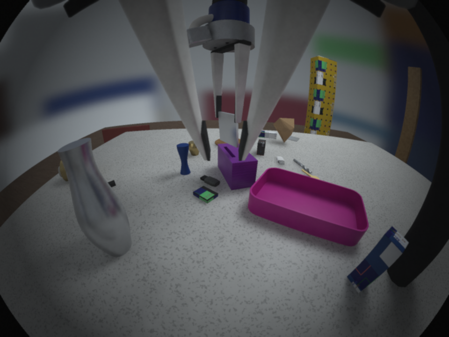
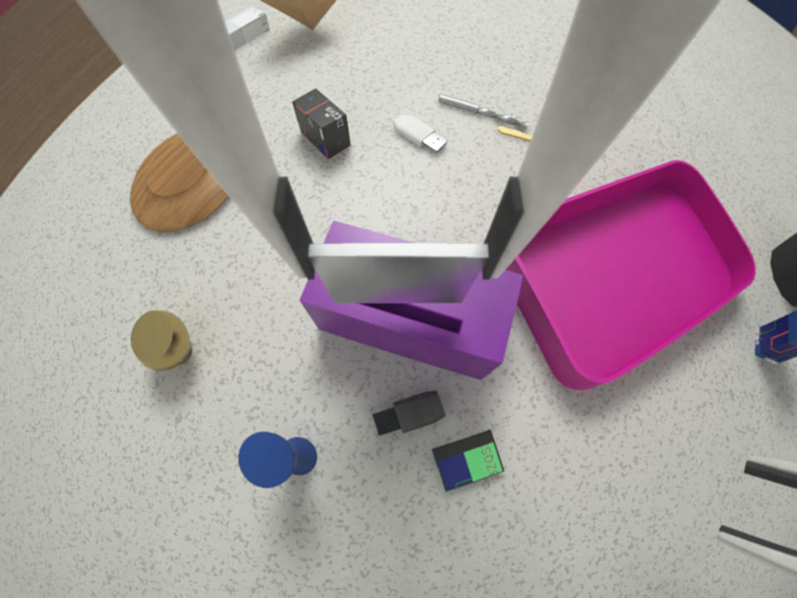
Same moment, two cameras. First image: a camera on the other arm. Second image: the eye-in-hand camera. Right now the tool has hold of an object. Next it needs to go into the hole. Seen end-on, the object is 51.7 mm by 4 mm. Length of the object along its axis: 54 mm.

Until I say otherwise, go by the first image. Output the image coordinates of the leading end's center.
(228,143)
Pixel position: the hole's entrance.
(229,151)
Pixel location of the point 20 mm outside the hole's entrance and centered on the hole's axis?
(229,140)
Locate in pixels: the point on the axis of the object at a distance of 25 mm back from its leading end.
(228,129)
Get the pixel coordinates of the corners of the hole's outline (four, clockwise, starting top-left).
(223,146), (226,146), (235,156), (232,157)
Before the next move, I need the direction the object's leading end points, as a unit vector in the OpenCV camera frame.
[0.05, 0.87, 0.50]
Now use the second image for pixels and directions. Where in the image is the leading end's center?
(398,298)
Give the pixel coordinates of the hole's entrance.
(402,309)
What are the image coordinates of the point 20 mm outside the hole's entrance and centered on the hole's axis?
(402,293)
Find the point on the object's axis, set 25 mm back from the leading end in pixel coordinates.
(398,280)
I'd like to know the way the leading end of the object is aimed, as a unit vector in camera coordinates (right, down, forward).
[0.00, 0.25, 0.97]
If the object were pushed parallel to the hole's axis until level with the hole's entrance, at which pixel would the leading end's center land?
(398,309)
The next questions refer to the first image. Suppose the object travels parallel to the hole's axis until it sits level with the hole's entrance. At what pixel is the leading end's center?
(228,151)
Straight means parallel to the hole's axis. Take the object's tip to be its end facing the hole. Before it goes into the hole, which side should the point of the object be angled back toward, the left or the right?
It should be angled back toward the left.
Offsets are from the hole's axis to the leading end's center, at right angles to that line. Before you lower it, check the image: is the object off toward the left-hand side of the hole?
Yes
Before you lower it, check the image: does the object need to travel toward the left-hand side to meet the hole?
No
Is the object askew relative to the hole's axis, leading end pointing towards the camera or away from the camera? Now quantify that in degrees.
3° away
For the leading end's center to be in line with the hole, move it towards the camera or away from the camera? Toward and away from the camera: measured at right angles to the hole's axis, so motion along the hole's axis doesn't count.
towards
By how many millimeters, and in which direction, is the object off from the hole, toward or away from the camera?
1.3 mm away from the camera
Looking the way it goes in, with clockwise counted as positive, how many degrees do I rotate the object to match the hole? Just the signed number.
+18
